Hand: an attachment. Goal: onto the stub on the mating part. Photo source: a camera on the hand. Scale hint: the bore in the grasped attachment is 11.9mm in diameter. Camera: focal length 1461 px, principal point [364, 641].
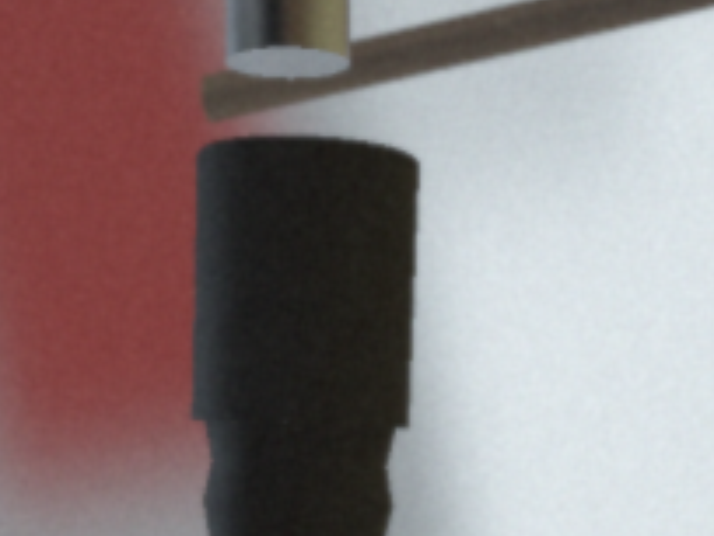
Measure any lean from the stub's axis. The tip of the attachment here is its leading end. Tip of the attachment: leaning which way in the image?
Right
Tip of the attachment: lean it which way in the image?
Left
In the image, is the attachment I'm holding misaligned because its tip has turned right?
Yes
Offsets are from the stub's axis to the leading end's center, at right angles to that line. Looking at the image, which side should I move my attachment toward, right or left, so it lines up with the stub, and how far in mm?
Left, 1.8 mm
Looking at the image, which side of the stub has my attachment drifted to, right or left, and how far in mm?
Right, 1.8 mm
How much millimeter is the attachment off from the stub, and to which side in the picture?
1.8 mm to the right
